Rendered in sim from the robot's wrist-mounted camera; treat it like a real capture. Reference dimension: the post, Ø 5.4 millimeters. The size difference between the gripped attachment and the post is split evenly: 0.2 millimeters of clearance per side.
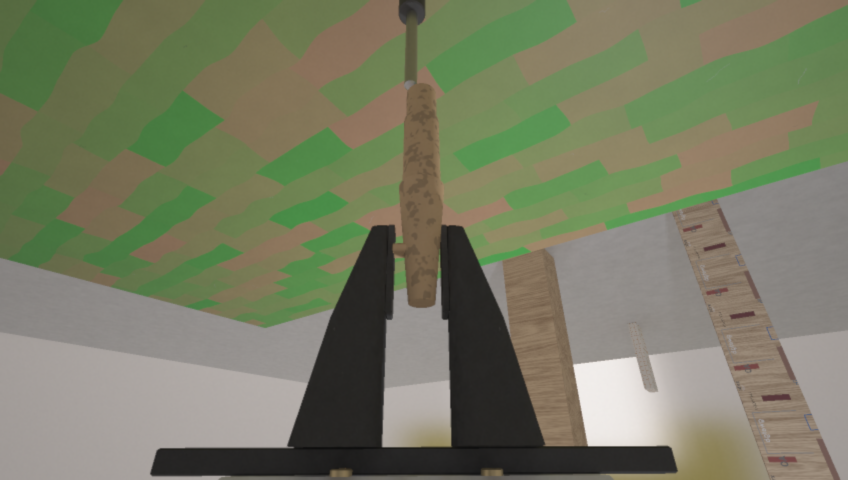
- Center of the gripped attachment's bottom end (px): [421, 94]
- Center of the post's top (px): [410, 86]
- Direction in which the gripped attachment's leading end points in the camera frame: [0.00, -0.88, 0.48]
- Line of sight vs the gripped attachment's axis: 41°
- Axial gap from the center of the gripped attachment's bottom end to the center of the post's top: 0.50 cm
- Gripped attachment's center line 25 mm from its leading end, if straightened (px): [421, 141]
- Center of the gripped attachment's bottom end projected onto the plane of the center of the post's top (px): [421, 86]
